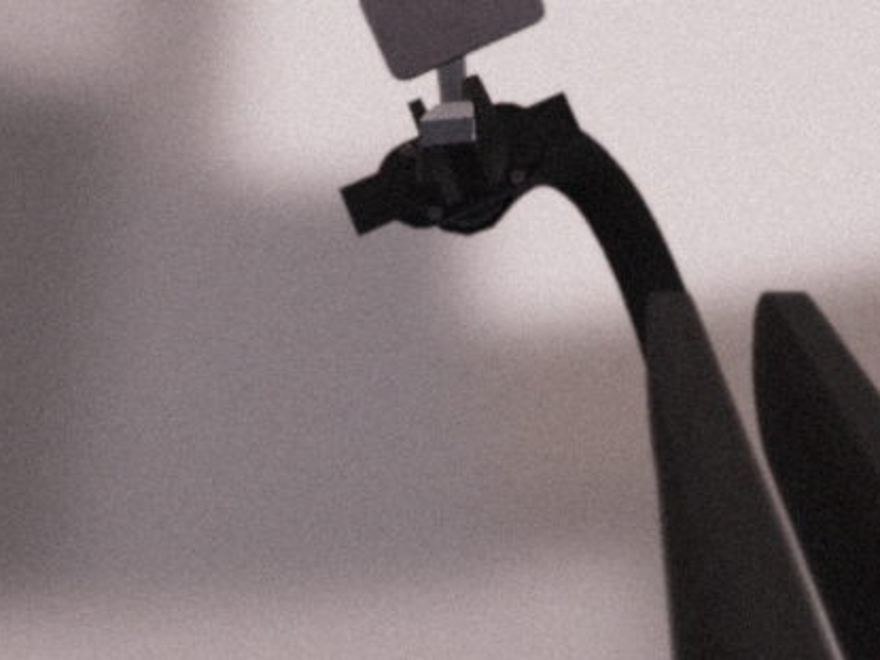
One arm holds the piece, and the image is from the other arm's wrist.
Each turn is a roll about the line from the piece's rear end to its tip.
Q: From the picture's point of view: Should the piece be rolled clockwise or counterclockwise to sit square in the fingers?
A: counterclockwise

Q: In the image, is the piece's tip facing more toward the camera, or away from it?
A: toward

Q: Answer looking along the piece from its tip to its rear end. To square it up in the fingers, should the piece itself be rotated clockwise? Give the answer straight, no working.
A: no
